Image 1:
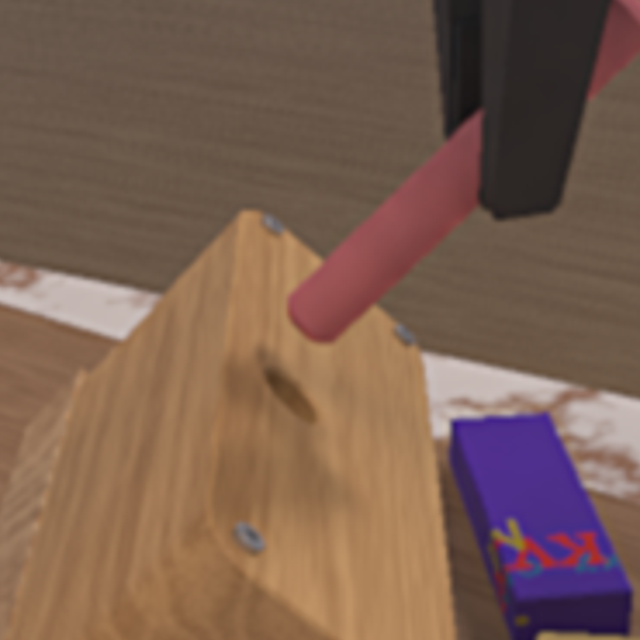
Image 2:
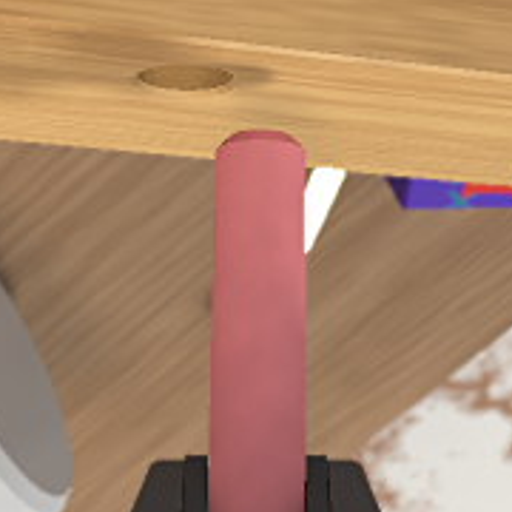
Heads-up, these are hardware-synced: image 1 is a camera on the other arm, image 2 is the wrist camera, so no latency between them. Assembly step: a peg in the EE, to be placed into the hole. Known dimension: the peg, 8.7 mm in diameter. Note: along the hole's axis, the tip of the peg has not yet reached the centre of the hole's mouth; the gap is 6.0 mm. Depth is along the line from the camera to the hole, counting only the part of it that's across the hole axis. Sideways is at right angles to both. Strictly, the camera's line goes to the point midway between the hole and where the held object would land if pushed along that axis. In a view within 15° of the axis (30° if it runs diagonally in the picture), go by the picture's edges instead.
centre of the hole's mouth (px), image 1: (293, 395)
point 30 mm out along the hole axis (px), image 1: (451, 237)
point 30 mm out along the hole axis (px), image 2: (179, 394)
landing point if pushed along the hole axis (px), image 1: (273, 356)
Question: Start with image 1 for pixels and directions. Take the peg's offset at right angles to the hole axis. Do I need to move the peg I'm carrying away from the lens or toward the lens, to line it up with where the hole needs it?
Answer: I need to move it toward the lens.
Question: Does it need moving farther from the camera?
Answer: No.
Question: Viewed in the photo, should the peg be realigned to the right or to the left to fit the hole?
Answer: Right
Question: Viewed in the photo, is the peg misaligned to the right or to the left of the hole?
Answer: Left
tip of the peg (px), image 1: (303, 326)
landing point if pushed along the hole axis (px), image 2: (260, 77)
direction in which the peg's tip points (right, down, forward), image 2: [0.01, -0.94, 0.35]
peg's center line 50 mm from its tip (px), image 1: (575, 66)
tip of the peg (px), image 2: (261, 137)
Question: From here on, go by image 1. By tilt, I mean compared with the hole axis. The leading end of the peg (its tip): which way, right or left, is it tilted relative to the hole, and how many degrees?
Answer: Left, 2°
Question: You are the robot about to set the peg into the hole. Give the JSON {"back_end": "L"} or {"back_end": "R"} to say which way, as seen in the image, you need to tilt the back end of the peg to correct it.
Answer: {"back_end": "L"}
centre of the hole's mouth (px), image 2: (185, 81)
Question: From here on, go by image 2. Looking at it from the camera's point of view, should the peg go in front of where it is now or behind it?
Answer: behind
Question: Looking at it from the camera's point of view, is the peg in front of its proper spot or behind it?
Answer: front
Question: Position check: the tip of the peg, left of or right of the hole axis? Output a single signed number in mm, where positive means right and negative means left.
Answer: 7
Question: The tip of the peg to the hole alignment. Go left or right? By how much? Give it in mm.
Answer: left, 7 mm
